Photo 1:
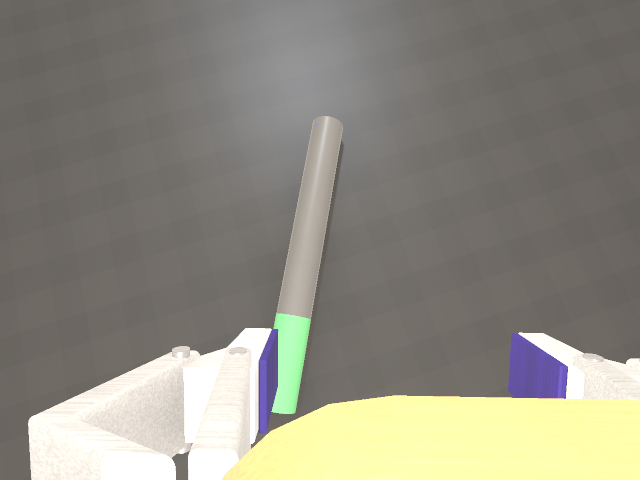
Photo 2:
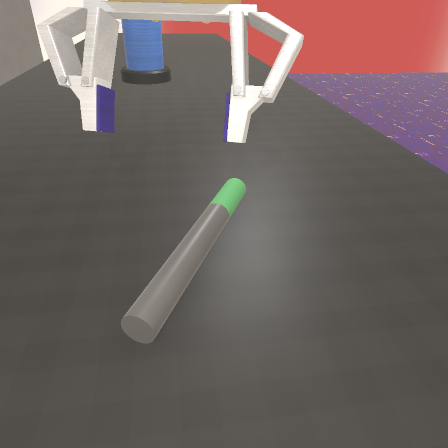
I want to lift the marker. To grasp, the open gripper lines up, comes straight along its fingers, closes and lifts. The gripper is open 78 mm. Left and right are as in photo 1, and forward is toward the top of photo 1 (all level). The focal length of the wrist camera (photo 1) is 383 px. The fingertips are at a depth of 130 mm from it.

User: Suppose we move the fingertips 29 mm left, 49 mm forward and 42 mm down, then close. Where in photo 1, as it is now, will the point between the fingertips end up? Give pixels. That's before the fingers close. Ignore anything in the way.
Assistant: [312, 248]

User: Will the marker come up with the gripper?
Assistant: Yes

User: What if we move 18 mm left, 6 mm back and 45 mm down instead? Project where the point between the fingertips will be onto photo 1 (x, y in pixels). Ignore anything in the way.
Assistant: [336, 368]

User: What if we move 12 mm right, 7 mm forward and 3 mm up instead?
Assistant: [430, 339]

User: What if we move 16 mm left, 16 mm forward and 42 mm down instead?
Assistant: [339, 318]

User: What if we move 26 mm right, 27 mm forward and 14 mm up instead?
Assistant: [478, 274]

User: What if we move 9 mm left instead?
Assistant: [367, 359]

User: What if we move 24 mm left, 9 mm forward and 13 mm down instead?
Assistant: [321, 334]

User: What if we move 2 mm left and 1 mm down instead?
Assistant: [386, 359]
